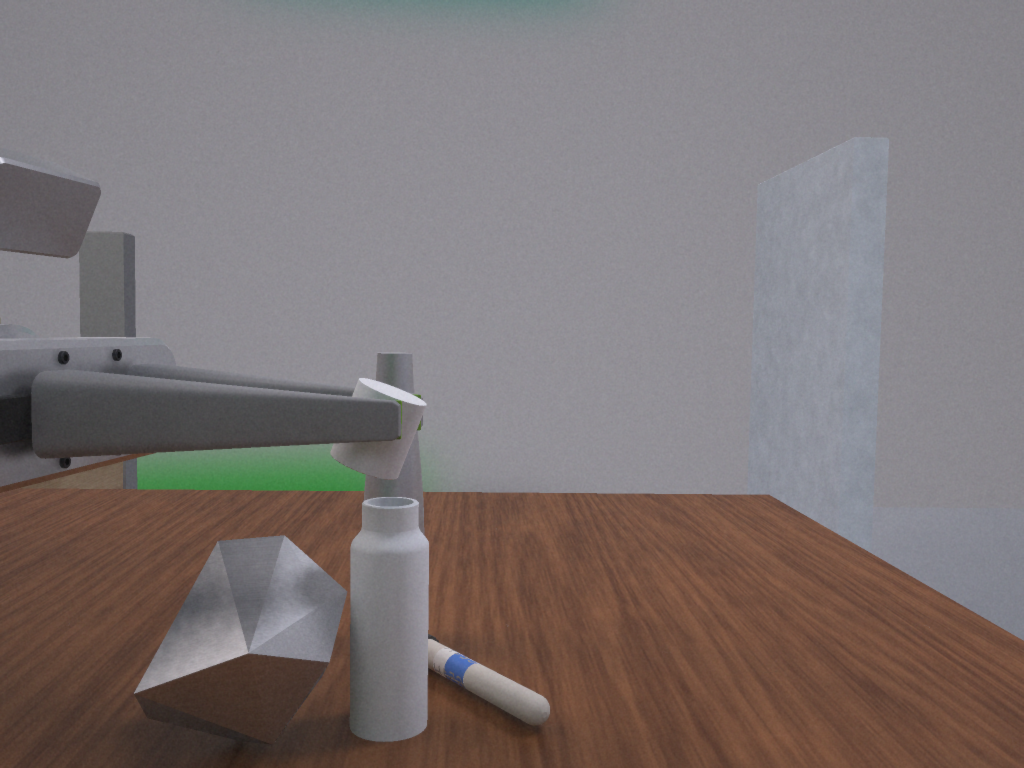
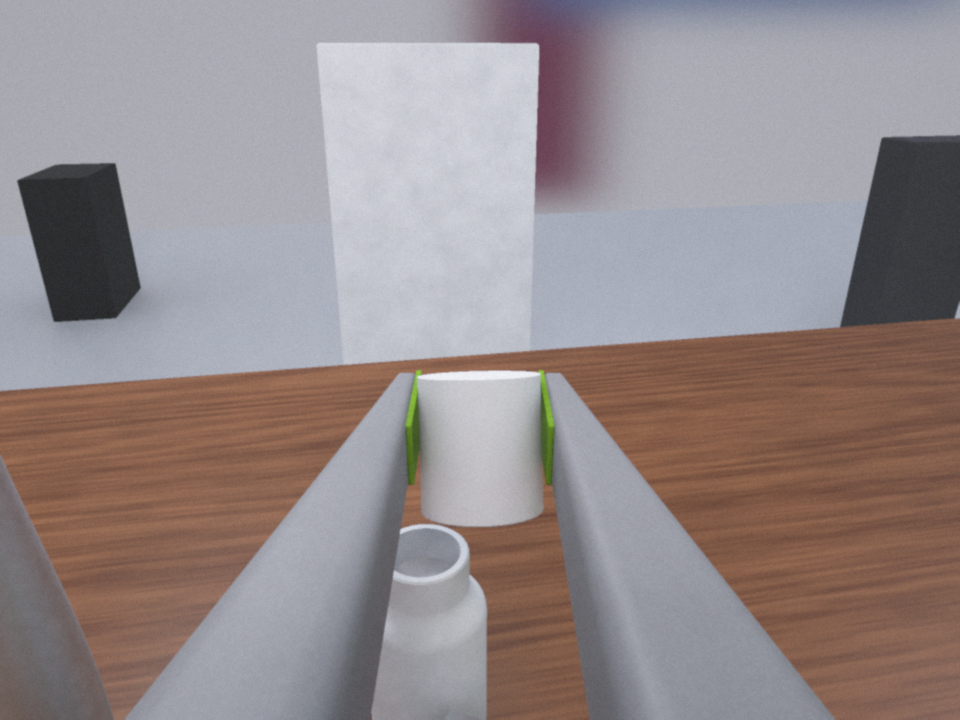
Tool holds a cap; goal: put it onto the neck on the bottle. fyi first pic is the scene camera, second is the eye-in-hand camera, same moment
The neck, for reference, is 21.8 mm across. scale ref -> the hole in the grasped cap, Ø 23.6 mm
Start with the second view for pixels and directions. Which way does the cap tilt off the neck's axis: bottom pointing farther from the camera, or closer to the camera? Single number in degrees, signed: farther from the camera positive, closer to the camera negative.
-21
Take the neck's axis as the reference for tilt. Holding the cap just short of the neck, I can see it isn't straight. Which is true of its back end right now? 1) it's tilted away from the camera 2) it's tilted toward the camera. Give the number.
1
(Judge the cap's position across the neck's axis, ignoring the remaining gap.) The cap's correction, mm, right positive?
-13.6 mm
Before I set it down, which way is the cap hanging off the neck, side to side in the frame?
Right
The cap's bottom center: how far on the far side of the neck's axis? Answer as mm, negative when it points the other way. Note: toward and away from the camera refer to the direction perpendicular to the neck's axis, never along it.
-6.9
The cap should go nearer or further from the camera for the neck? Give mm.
Further, 6.9 mm.
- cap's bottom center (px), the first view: (364, 465)
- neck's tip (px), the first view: (390, 502)
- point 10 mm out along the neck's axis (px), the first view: (390, 476)
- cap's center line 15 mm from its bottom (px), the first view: (378, 428)
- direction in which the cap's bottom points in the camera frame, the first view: [-0.37, 0.92, 0.09]
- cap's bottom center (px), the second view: (482, 510)
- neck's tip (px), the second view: (423, 551)
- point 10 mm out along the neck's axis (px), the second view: (421, 516)
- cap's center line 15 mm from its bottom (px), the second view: (480, 442)
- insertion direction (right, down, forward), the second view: [0.00, 0.92, 0.40]
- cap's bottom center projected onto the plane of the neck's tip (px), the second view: (482, 569)
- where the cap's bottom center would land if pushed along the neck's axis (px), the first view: (363, 508)
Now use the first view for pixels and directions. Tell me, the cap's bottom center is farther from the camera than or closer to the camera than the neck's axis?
closer
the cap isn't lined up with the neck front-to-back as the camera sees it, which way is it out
forward, toward the camera
